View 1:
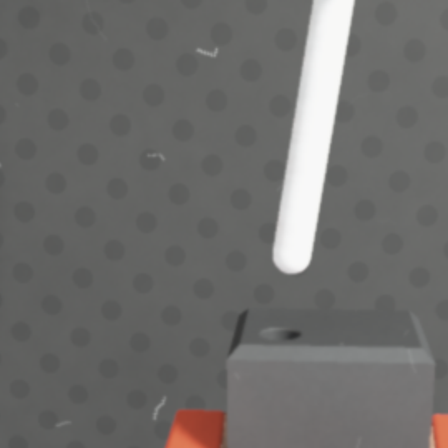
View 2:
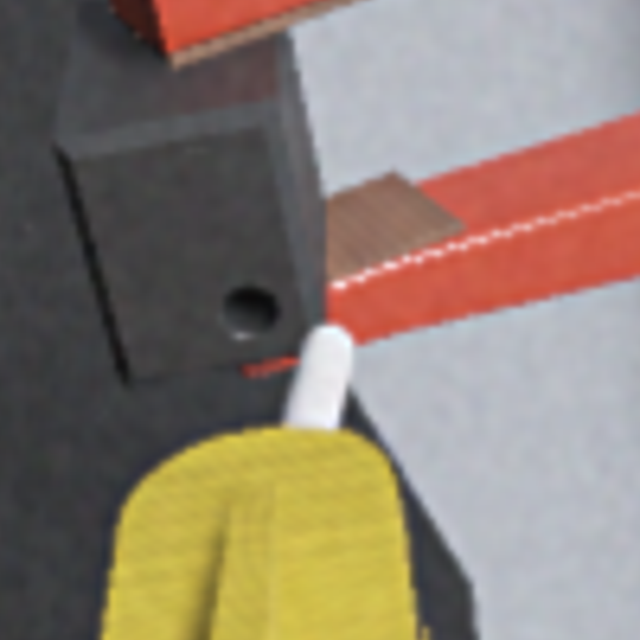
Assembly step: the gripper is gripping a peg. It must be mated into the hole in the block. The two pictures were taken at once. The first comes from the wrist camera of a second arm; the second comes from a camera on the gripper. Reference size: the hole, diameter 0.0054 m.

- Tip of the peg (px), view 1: (288,272)
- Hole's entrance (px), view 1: (280,333)
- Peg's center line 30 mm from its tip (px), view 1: (329,23)
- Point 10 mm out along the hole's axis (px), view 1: (280,262)
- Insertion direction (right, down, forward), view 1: [0.00, 0.95, 0.30]
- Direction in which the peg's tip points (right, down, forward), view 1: [-0.16, 0.97, 0.21]
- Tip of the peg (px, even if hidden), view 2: (330,341)
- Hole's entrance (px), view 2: (250,311)
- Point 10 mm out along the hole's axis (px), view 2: (249,365)
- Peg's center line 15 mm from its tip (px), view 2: (312,409)
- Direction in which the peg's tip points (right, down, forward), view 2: [0.13, -0.47, 0.87]
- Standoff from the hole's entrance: 10.5 mm
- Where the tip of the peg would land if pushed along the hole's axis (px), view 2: (328,286)
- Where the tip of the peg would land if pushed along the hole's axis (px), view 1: (287,352)

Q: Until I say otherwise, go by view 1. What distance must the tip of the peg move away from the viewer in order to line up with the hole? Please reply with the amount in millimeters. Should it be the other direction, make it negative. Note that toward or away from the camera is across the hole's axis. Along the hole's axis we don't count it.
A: 7.9

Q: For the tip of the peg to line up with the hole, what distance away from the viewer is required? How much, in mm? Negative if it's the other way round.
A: 7.9

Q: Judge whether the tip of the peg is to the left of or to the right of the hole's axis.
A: Right

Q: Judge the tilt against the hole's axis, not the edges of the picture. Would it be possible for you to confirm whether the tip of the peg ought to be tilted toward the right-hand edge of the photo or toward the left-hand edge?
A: It ought to be tilted toward the right-hand edge.

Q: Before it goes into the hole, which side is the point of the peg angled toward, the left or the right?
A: It's angled toward the left.

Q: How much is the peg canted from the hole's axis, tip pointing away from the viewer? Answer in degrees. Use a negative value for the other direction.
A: -5

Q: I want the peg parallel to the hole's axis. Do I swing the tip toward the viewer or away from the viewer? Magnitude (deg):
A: Away, 5°

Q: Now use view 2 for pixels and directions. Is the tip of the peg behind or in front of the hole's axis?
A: In front

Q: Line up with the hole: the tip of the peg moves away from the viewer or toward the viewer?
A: Away
